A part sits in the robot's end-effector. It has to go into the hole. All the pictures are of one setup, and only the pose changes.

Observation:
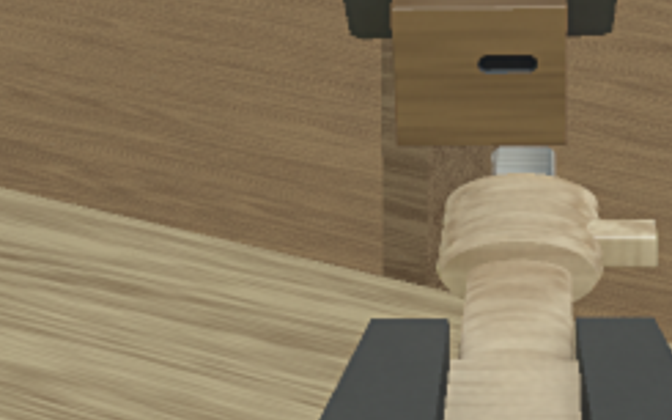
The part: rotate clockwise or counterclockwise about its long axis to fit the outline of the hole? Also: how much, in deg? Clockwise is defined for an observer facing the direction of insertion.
0°
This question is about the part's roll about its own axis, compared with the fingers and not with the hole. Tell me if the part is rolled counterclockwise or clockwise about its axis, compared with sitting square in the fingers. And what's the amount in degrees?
0°
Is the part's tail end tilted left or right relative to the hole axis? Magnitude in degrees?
left, 2°
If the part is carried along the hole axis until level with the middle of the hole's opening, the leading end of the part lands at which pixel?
[521, 63]

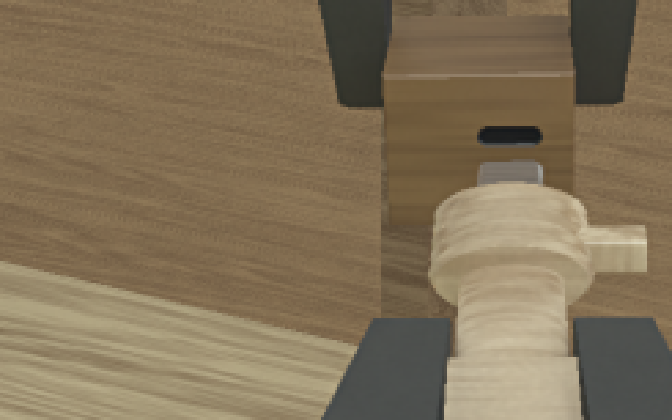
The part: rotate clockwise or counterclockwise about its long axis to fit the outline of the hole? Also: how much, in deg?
0°
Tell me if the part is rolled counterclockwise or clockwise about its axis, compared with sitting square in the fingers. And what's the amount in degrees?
0°
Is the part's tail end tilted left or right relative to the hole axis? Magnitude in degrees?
0°
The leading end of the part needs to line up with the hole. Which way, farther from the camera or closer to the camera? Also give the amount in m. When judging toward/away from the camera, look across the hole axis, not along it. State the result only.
0.000 m
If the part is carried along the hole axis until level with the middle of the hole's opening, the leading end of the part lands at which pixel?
[509, 136]

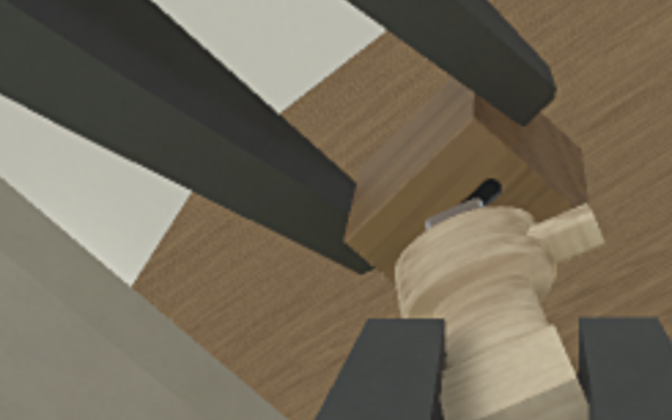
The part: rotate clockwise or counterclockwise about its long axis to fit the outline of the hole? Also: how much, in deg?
counterclockwise, 24°
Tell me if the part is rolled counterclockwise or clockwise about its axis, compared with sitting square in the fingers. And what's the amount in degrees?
counterclockwise, 21°
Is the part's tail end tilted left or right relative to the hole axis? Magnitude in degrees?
right, 7°
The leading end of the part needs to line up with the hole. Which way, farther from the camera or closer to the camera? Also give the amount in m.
farther, 0.002 m
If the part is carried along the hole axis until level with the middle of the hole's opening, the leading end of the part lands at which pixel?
[456, 189]

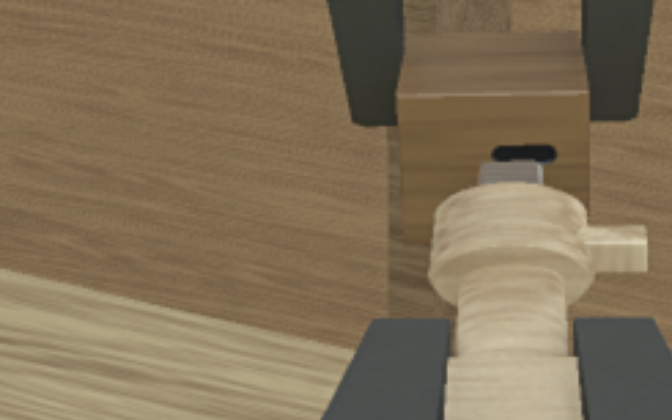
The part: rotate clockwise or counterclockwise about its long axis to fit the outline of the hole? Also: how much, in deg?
counterclockwise, 1°
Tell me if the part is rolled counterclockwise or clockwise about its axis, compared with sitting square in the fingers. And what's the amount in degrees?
0°
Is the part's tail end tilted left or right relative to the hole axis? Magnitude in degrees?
0°
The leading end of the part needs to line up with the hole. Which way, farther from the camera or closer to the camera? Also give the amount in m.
farther, 0.002 m
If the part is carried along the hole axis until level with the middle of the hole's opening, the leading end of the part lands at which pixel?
[509, 140]

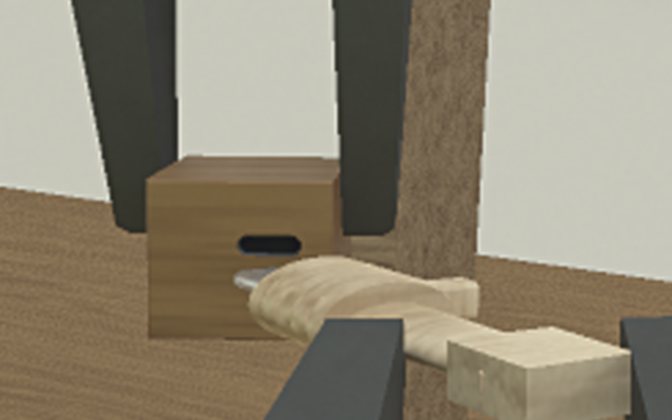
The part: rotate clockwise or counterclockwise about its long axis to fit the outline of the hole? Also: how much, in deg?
counterclockwise, 1°
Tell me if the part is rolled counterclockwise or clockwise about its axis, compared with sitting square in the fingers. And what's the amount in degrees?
clockwise, 2°
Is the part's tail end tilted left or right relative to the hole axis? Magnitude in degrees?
right, 35°
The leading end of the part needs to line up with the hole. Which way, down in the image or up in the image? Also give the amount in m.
0.000 m
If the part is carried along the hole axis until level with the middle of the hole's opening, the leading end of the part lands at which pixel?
[282, 249]
